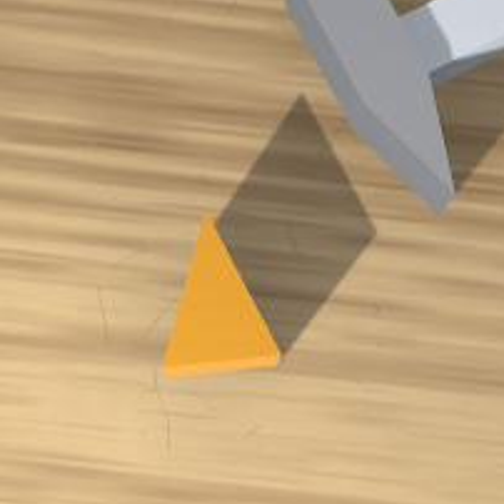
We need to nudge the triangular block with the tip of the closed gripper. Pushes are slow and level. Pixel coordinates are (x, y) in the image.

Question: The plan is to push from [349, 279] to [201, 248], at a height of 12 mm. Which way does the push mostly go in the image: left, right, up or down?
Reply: left

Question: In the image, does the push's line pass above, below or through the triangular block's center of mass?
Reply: Above it

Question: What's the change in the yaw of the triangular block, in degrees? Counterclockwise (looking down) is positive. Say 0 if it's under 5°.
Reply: 36
